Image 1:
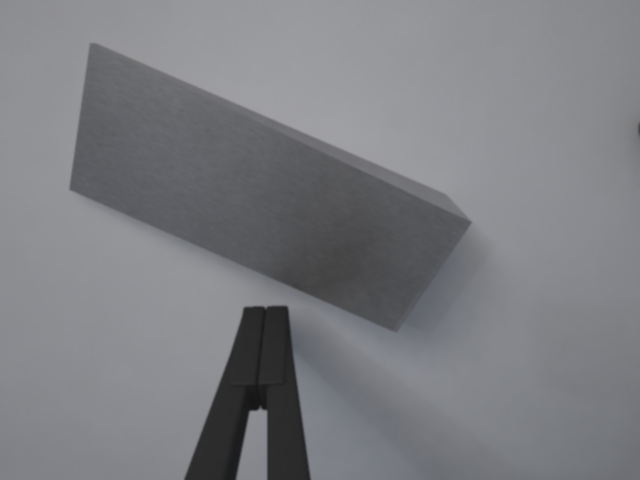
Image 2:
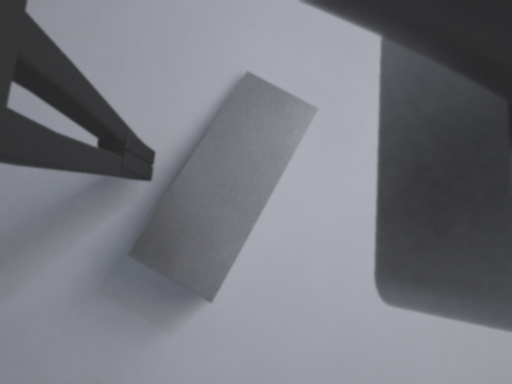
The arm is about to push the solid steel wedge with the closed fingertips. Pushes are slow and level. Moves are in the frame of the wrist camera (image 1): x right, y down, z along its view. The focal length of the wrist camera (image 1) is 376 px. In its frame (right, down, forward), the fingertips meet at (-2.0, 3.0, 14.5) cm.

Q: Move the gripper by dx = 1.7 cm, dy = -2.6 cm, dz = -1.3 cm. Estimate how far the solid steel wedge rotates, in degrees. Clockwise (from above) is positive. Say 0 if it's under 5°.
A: -14

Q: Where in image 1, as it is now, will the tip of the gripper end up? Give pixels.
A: (311, 251)

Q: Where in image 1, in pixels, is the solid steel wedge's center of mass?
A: (306, 215)

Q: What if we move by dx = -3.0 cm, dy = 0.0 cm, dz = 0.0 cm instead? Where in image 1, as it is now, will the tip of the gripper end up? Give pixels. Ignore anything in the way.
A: (190, 318)

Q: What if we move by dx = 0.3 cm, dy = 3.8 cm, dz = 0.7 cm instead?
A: (276, 408)

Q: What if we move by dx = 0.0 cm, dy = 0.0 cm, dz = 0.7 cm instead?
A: (269, 315)

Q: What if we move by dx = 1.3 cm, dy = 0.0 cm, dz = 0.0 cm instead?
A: (300, 318)
